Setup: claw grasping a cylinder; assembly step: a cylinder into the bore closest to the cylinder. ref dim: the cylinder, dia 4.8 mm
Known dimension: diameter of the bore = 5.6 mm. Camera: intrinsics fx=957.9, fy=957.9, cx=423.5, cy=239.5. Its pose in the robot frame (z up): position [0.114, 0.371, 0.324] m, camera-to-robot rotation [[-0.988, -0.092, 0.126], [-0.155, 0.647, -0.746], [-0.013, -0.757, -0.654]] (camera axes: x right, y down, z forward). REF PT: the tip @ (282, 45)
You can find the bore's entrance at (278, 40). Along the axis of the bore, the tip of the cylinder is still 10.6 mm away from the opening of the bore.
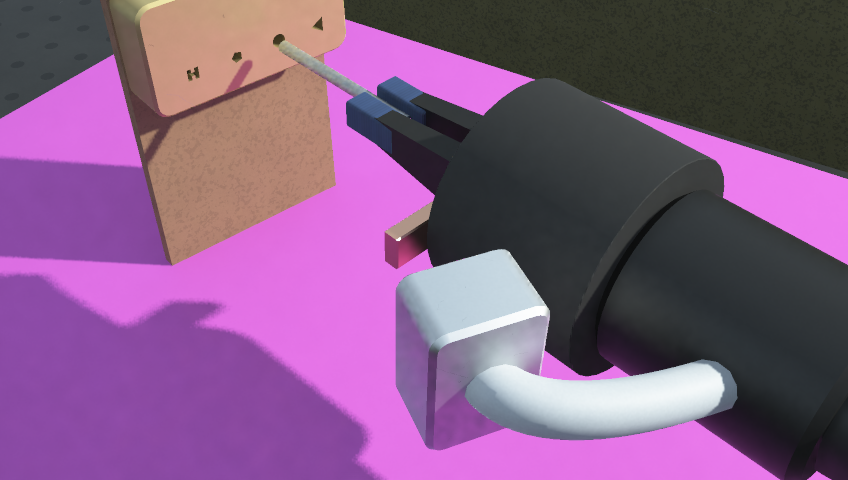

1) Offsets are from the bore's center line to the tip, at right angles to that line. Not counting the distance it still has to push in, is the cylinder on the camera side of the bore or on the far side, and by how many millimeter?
On the camera side, 6 mm.
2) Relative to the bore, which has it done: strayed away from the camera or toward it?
toward
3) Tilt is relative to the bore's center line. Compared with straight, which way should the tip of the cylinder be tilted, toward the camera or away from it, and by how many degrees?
Away from the camera, 5°
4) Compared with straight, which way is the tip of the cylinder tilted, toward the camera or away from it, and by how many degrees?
Toward the camera, 5°
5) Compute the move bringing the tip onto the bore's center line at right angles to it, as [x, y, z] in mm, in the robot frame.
[-3.1, -3.6, -3.9]
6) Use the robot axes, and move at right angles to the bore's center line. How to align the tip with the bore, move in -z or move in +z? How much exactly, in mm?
4 mm -z
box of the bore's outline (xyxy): [272, 33, 284, 47]
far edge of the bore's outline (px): (283, 43)
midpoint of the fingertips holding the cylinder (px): (371, 100)
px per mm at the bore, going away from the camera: 2.0
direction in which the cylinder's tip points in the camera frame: [-0.70, -0.49, 0.52]
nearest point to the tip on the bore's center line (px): (294, 50)
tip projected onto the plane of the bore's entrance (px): (267, 35)
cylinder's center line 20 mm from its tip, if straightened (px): (312, 66)
